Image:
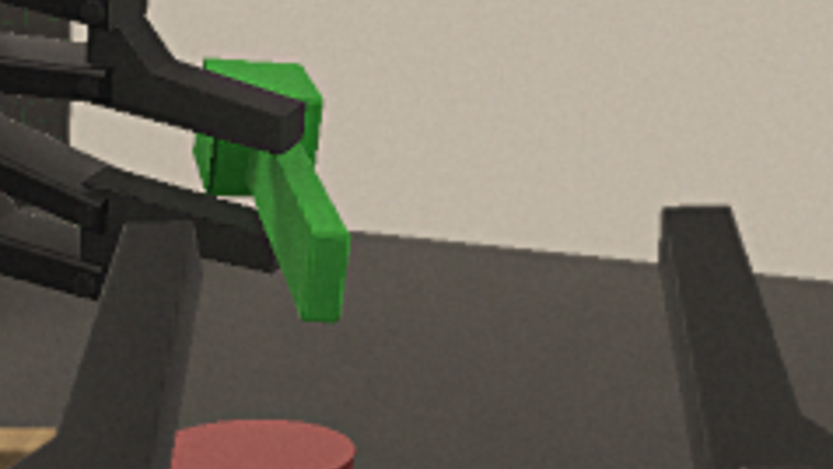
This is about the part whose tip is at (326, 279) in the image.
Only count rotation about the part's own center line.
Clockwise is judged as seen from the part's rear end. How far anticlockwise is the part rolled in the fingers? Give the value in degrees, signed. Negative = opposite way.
4
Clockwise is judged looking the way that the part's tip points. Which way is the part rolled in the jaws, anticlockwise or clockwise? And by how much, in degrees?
Anticlockwise, 4°
